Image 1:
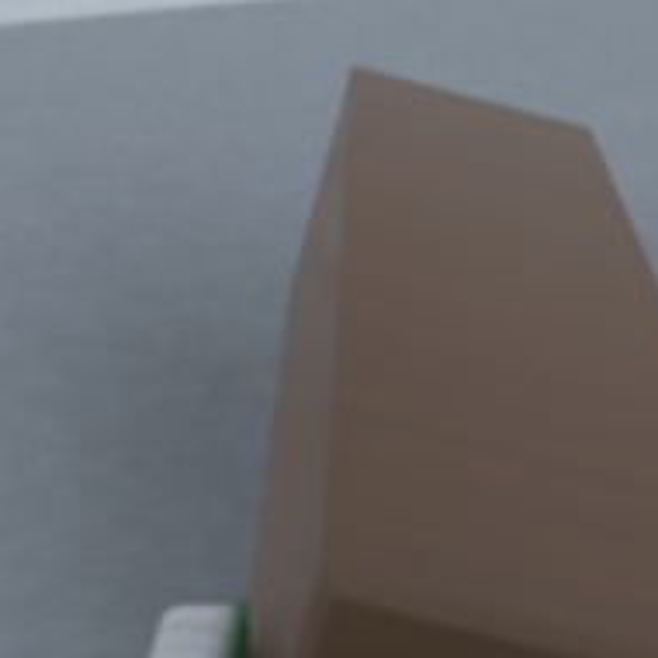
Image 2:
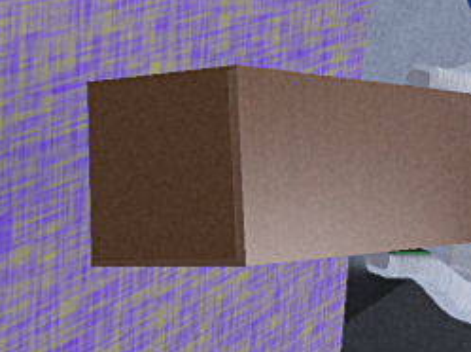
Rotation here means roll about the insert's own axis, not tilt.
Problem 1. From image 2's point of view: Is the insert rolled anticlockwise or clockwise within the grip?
anticlockwise
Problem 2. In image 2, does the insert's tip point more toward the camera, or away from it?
toward
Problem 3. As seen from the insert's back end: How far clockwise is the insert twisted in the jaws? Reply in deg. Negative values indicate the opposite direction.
17.2
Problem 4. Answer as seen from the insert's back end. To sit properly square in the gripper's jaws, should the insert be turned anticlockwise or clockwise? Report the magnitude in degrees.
anticlockwise, 17.2 deg
